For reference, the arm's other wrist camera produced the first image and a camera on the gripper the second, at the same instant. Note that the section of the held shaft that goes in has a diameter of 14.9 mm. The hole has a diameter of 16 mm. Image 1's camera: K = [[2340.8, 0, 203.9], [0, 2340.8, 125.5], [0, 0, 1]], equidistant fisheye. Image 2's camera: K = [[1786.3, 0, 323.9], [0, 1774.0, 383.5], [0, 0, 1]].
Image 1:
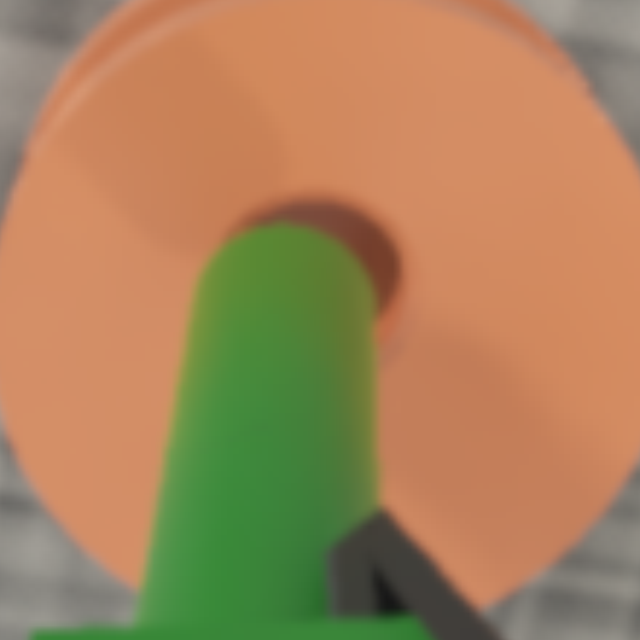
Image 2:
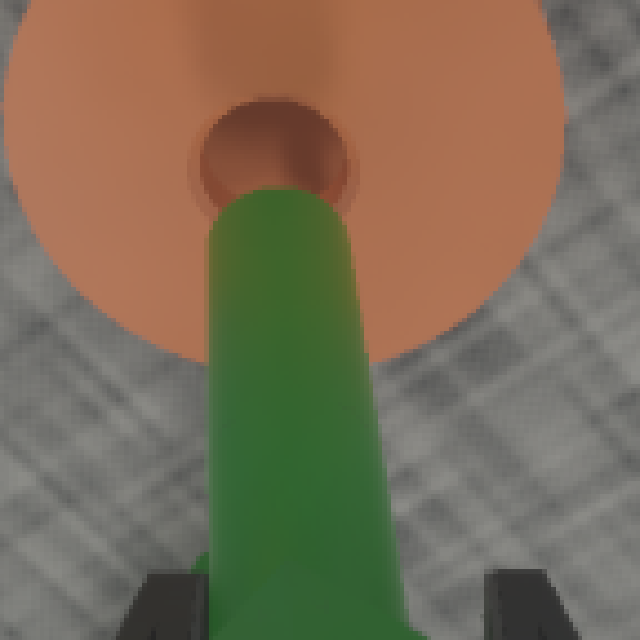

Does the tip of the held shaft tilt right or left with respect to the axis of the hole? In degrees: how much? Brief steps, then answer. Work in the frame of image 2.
Tip at (278, 251)
50 mm back along its center line: (302, 548)
If it were straight, that would be at (260, 549)
The difference has a component of 42.6 px right
At about 12.68 px/mm, that's 42.6 / 12.68 = 3.4 mm
Its rear end leans asin(3.4 / 50) = 4° that way, so its tip points left
So: left, 4 degrees
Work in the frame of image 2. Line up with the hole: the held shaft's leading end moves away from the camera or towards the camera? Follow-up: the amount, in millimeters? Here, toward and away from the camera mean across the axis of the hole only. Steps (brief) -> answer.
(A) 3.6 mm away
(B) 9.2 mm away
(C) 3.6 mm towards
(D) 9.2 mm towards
Image 2: tip at (278, 251), hole at (273, 172)
Image 1: tip at (282, 312), hole at (314, 293)
Let g be the gap along the axis, d the offset away from image 2's camera, and s the offset to the right in image 2
s ≈ 1.0 mm
In image 2 it looks 8.1 mm out along the axis: 0.43 g + 0.9 d - 0.01 s = 8.1
In image 1 it looks 1.2 mm out along the axis: 0.32 g - 0.82 d + 0.48 s = 1.2
Solving: g = 11.4 mm, d = 3.6 mm
So: C
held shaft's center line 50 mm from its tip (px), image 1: (259, 613)
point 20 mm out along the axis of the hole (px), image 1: (323, 375)
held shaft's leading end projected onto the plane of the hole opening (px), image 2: (281, 202)
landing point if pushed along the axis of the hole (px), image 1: (279, 269)
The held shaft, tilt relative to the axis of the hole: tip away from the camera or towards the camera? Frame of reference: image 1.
towards
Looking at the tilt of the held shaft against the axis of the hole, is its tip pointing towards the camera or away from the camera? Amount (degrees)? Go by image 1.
towards, 2 degrees
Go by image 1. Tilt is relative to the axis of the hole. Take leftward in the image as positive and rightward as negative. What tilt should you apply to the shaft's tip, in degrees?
3°
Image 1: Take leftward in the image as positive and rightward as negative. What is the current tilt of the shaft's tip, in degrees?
-3°
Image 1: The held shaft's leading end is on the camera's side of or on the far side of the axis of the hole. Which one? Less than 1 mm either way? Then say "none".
camera's side
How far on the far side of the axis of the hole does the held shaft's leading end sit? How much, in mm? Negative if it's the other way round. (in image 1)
-2.5
